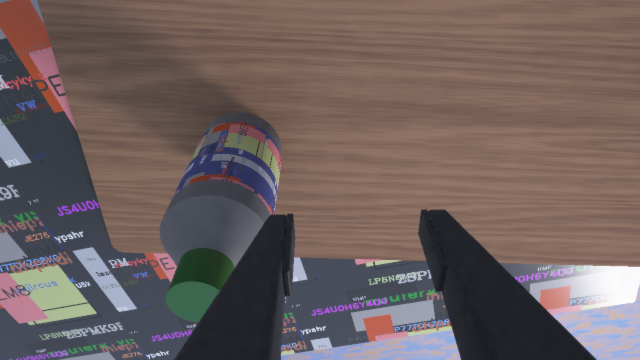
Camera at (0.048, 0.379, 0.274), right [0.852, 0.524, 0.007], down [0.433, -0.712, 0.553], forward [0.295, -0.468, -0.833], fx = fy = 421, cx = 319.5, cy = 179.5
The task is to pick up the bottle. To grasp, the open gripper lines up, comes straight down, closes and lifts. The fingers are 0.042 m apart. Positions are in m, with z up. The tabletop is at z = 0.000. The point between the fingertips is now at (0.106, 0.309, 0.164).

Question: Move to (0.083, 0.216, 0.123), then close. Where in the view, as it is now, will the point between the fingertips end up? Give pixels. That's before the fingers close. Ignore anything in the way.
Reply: (208, 274)

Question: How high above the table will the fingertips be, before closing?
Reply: 0.123 m

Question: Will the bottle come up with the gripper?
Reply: Yes

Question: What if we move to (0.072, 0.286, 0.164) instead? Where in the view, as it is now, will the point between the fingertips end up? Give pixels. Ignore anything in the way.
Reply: (235, 228)

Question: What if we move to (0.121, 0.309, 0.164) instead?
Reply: (391, 239)

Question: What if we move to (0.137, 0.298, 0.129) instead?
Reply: (393, 218)

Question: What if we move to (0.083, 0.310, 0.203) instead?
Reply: (291, 282)
